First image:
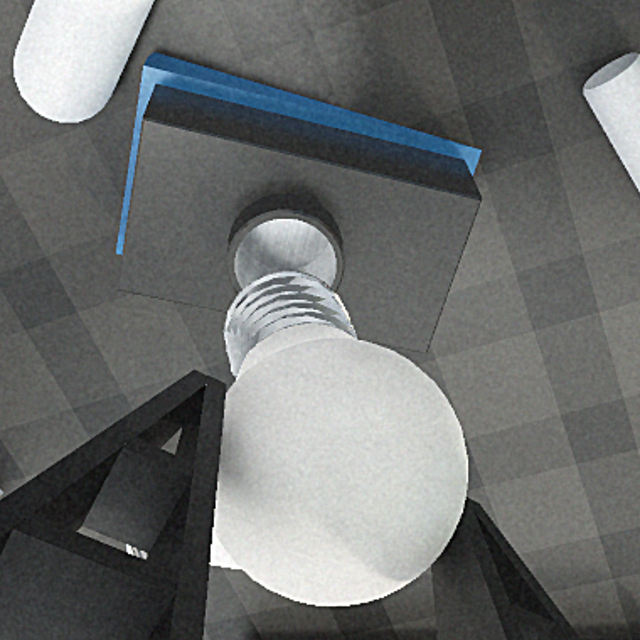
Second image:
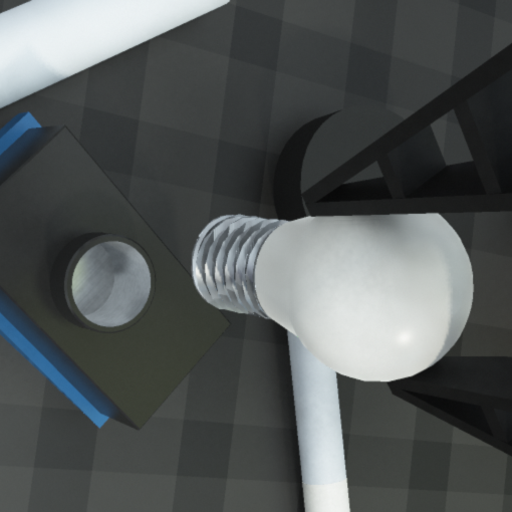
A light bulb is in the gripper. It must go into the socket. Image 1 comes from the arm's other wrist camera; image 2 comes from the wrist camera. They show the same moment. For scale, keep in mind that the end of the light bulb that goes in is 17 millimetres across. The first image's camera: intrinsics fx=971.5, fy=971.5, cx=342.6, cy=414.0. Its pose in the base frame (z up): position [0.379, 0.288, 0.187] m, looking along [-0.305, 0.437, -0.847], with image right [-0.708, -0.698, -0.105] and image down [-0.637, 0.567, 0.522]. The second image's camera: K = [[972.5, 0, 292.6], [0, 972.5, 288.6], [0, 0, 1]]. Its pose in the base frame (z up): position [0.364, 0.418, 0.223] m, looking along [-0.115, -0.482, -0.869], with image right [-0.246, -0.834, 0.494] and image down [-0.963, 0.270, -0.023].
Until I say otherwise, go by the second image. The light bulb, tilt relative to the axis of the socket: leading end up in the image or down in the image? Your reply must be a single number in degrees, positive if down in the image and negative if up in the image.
-1
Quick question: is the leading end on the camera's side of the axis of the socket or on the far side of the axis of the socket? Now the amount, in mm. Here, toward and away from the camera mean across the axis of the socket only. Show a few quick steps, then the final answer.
The second image: leading end at (225, 260), socket at (112, 284)
The first image: leading end at (284, 324), socket at (285, 266)
Let g be the gap along the axis, d the offset away from the second image's camera, and s the offset downward in the second image
s ≈ -7.7 mm
In the second image it looks 18.4 mm out along the axis: 0.44 g + 0.9 d + 0.04 s = 18.4
In the first image it looks 7.9 mm out along the axis: 0.43 g - 0.36 d + 0.83 s = 7.9
Solving: g = 35.9 mm, d = 3.2 mm
Answer: Far side, 3.2 mm
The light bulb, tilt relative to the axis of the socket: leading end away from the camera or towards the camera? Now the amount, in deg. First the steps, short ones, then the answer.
If it were straight, the light bulb would be seen about 32° from end-on
It's seen about 41° from end-on
Its tail end leans 41 - 32 = 9° away from the camera, so its leading end points towards the camera
Answer: Towards, 9°
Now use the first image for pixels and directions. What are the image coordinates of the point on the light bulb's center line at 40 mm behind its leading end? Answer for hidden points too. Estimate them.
(343, 497)
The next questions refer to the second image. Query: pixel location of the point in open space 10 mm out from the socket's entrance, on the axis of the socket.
(134, 288)
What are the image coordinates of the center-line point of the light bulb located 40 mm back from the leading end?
(402, 291)
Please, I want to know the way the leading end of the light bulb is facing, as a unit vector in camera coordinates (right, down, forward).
[-0.70, -0.13, 0.70]
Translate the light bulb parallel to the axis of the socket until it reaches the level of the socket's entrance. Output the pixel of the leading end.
(132, 249)
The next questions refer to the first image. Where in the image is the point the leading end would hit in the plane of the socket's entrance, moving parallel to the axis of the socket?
(284, 220)
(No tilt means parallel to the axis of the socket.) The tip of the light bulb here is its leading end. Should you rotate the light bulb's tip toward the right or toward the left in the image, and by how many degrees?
Toward the right, 9°
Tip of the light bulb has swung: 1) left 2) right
1
